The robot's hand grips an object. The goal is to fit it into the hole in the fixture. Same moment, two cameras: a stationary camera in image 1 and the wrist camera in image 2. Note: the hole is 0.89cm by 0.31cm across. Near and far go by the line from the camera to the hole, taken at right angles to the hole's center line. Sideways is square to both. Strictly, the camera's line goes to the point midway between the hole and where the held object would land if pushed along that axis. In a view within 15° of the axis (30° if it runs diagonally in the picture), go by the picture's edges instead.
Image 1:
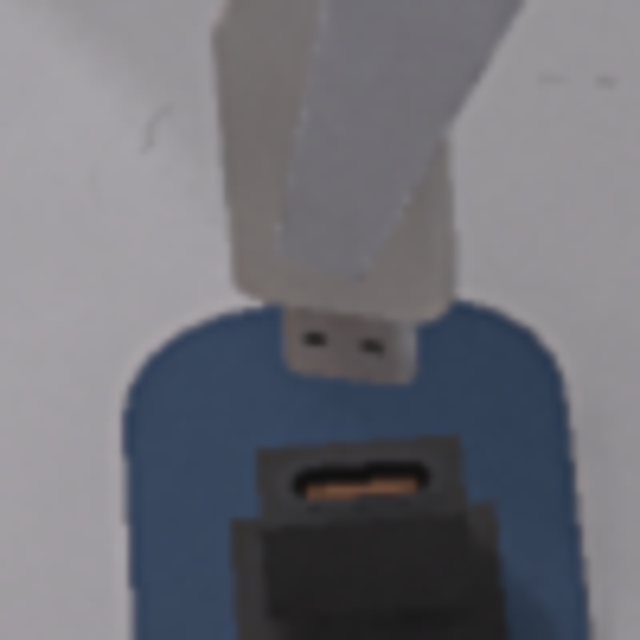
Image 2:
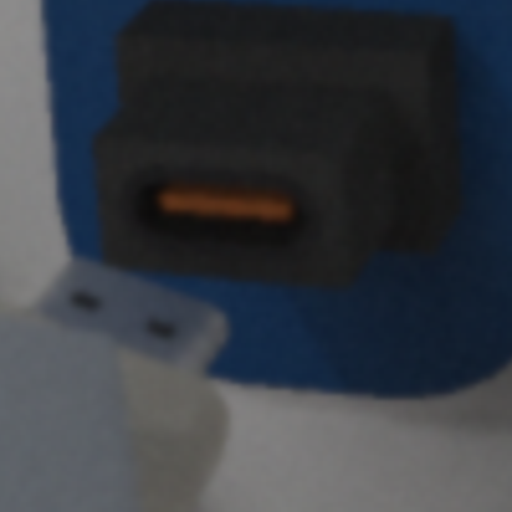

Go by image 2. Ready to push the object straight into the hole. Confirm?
Not yet. Twist the object 17° counterclockwise, as seen from its back end. Then push it straight in.
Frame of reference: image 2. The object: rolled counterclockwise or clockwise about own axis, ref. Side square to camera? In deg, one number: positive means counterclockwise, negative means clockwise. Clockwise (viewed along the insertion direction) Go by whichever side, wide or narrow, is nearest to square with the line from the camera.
21
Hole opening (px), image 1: (360, 480)
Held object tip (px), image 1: (352, 367)
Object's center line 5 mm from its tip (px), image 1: (347, 309)
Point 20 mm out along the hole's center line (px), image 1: (344, 244)
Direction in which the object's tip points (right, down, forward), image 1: [0.05, 0.72, 0.69]
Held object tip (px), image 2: (145, 302)
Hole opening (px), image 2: (219, 213)
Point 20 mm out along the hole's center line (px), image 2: (53, 426)
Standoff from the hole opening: 9.5 mm
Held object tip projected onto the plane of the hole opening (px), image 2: (218, 209)
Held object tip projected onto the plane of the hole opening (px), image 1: (359, 478)
